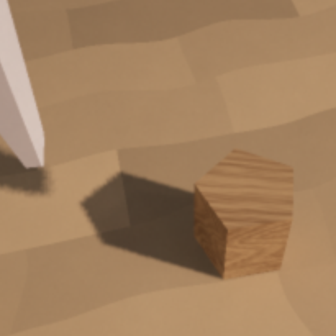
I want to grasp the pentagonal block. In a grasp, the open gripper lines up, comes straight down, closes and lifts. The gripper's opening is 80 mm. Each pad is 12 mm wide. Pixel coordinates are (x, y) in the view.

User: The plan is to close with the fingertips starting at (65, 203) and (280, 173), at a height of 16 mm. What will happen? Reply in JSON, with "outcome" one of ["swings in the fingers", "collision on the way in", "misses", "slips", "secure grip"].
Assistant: {"outcome": "slips"}
